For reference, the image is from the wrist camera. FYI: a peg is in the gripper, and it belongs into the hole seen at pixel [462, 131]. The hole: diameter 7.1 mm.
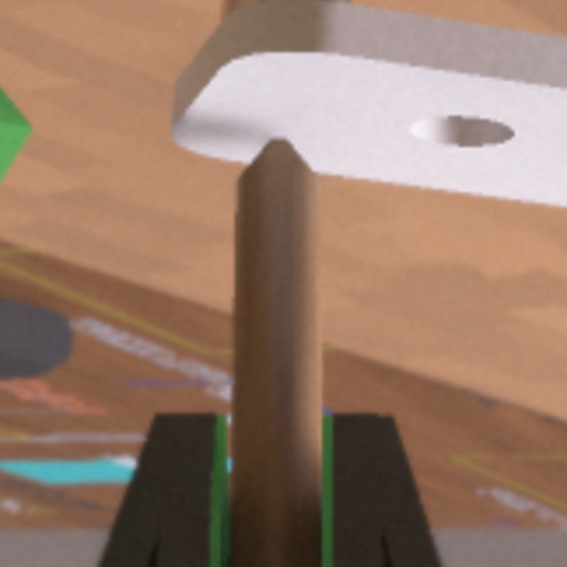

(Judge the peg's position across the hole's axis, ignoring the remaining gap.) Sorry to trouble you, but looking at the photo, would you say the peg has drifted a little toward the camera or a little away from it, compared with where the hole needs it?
away
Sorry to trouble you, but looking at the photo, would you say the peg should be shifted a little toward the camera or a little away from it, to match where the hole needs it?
toward
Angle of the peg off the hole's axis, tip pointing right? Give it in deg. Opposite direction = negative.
-3.3
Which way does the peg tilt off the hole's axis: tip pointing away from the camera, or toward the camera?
Away
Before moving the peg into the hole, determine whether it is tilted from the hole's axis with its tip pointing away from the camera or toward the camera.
Away
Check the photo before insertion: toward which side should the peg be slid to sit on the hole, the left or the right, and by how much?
The right, 12.5 mm
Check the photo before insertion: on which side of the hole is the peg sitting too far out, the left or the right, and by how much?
The left, 12.5 mm
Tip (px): (279,144)
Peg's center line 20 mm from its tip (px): (276,392)
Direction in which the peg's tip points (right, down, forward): [-0.01, -0.87, 0.49]
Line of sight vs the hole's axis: 73.6 degrees
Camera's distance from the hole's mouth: 17.5 cm
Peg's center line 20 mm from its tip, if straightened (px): (260,429)
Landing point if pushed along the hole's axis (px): (279,138)
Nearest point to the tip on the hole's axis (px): (462,137)
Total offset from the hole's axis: 13.2 mm
